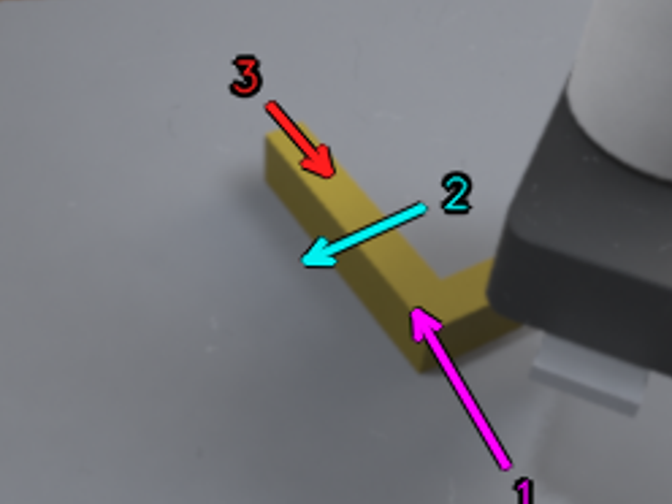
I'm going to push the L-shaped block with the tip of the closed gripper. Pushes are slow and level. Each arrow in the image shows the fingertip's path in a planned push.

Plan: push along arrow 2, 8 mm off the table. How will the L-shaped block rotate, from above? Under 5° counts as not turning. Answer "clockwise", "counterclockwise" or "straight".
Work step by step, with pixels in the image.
The push goes from [421, 208] to [307, 260].
In the image, it goes mostly left.
The center of mass is at [381, 252]. Projected to the push's height, it's at [380, 258].
The push's line passes above the center of mass.
Pushing left, above the center of mass, turns it counterclockwise.
Answer: counterclockwise
